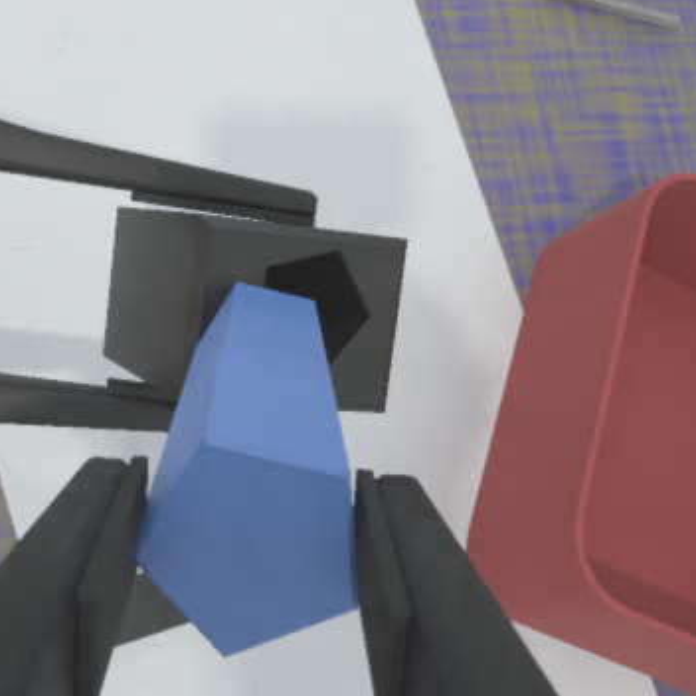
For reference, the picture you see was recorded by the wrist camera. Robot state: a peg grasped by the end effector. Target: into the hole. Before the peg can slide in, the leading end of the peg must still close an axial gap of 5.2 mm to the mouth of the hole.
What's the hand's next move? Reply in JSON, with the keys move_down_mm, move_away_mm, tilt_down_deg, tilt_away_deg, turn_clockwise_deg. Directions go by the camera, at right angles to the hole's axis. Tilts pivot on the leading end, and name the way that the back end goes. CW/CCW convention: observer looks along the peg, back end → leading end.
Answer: {"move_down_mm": -9.5, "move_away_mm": 11.4, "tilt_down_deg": -10, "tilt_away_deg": 20, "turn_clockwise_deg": -24}
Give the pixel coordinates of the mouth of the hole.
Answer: [312, 312]
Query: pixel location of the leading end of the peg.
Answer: [262, 342]
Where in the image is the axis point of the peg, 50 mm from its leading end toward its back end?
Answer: [259, 402]
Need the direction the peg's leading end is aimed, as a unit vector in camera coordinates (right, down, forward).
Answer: [0.01, -0.24, 0.97]
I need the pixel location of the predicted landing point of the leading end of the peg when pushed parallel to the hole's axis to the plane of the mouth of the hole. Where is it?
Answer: [253, 339]
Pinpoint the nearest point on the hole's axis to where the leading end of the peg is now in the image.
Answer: [322, 314]
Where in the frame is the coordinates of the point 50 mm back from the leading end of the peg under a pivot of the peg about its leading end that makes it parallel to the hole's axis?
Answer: [368, 381]
